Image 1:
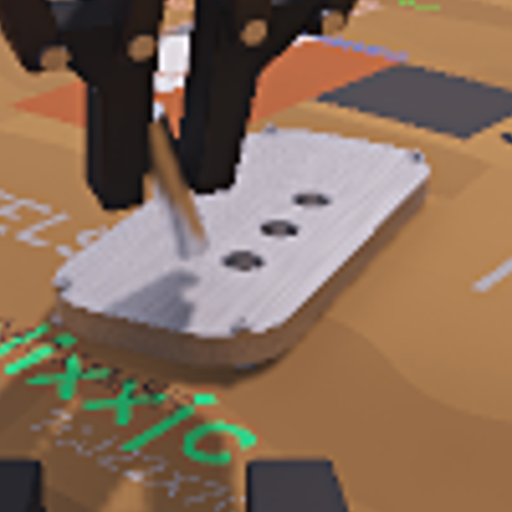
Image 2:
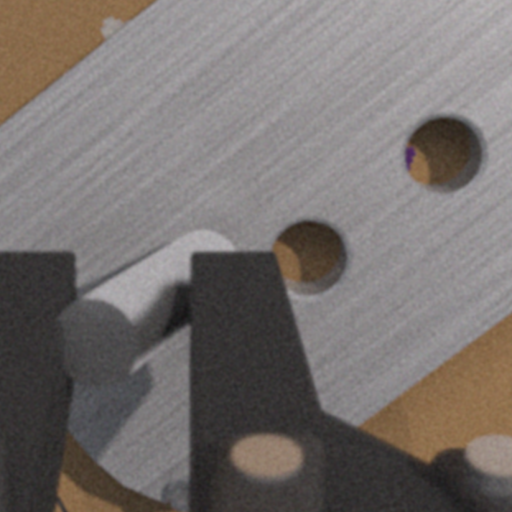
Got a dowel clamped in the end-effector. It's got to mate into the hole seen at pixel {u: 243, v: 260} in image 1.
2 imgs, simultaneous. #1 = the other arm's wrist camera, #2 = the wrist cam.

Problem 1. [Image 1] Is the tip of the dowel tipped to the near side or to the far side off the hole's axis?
Far side
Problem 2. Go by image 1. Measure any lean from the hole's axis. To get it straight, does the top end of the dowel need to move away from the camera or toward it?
Away
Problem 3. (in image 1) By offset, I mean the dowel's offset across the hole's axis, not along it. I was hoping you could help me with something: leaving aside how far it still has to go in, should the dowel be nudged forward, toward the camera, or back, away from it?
back
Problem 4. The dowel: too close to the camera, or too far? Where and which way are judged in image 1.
Too close
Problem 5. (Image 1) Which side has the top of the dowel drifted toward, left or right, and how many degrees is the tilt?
Left, 15.8°
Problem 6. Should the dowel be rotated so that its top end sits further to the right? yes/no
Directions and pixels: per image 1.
yes
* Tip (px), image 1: (191, 248)
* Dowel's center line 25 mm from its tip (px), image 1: (153, 137)
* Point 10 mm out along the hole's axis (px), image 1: (243, 213)
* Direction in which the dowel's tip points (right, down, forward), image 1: [0.27, 0.73, 0.62]
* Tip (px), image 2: (205, 266)
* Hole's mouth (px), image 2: (309, 259)
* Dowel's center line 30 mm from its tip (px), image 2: (94, 343)
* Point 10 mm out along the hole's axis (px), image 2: (317, 280)
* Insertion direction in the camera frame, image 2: [0.00, -0.19, 0.98]
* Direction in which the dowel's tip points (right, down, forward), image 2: [0.30, -0.18, 0.94]
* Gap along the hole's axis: 5 mm
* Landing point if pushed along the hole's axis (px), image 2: (204, 256)
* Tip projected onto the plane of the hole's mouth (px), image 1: (191, 270)
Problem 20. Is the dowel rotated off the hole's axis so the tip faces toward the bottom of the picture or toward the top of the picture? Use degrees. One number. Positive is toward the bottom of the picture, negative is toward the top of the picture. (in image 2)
0.0
